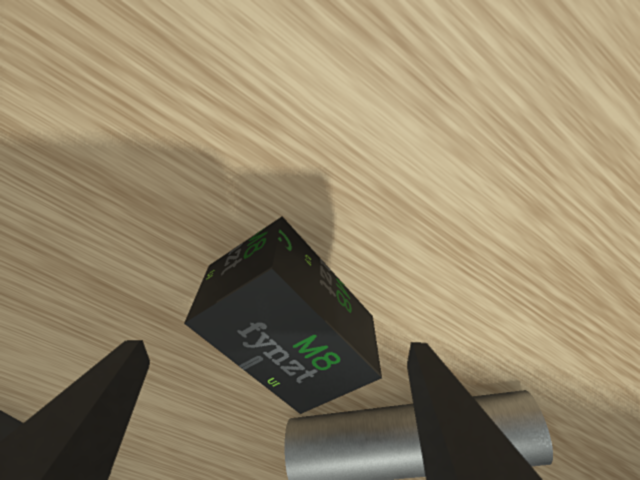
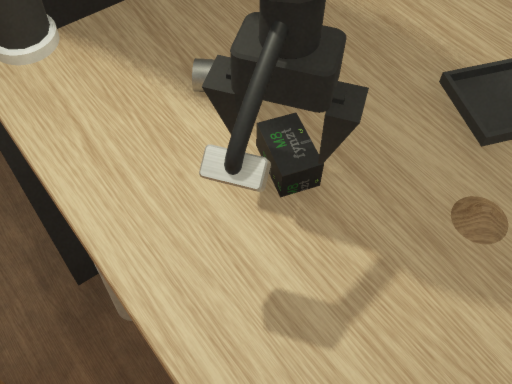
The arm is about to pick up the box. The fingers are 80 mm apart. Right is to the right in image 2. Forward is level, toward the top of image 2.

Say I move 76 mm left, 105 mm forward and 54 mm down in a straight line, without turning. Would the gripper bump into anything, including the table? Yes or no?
Yes
